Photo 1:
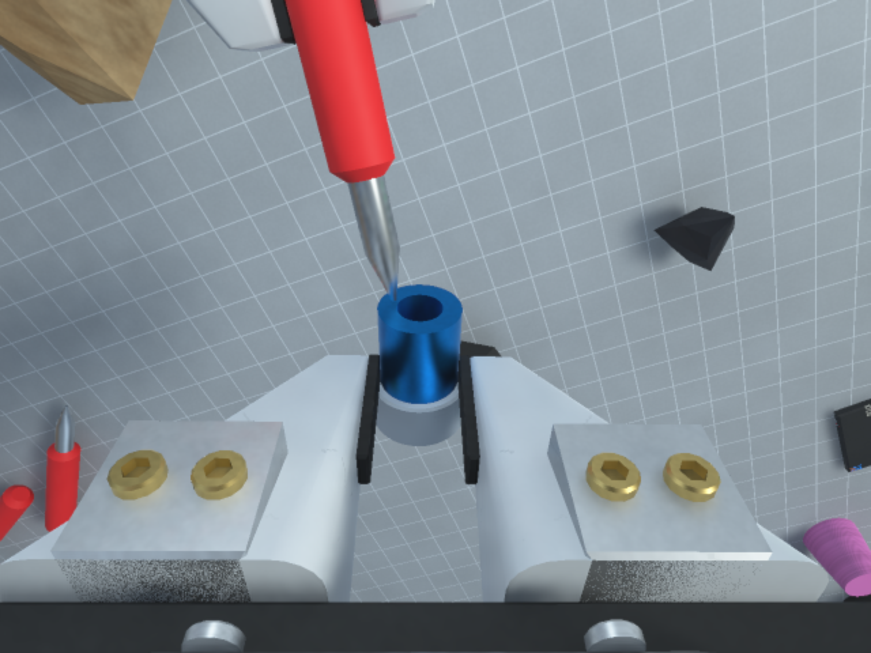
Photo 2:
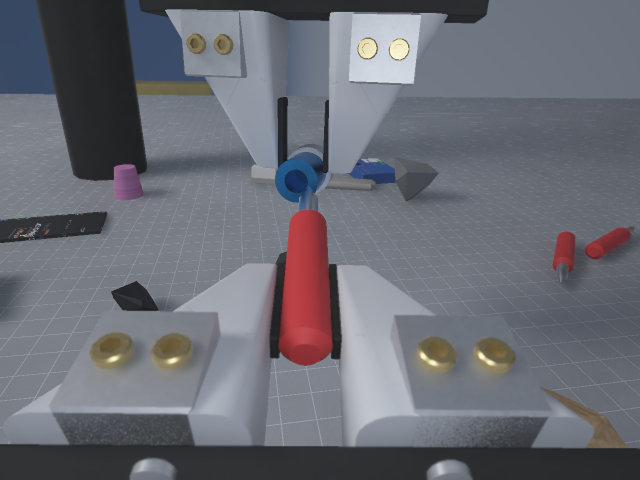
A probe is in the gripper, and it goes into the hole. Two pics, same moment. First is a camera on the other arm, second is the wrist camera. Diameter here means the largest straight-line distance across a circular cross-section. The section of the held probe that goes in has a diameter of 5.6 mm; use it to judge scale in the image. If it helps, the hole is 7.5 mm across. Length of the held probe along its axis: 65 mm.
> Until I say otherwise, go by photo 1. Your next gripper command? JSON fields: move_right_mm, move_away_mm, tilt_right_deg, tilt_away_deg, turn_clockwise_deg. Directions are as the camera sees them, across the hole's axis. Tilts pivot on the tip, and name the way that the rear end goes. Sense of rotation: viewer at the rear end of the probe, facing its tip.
{"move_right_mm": 4.2, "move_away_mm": -1.4, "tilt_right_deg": 12, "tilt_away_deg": -14, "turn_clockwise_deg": 0}
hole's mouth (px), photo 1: (420, 307)
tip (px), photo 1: (394, 300)
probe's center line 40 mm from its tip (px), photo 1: (330, 29)
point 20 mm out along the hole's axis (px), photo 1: (421, 191)
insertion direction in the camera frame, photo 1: [-0.02, 0.81, 0.59]
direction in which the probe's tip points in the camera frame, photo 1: [0.19, 0.91, 0.37]
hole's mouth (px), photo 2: (296, 181)
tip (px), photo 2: (308, 187)
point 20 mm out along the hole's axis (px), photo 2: (277, 197)
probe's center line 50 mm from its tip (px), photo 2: (306, 299)
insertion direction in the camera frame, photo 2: [0.20, -0.33, 0.92]
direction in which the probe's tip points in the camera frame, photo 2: [-0.01, -0.56, 0.83]
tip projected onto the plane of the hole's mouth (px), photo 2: (309, 186)
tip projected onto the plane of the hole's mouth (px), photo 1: (394, 302)
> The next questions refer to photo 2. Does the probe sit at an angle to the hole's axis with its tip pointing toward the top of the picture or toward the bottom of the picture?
up
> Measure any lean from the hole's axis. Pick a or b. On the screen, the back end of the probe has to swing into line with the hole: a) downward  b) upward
b
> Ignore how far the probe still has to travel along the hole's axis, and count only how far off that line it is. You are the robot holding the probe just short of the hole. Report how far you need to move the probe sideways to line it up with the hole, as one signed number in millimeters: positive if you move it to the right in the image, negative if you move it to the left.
-4.1 mm
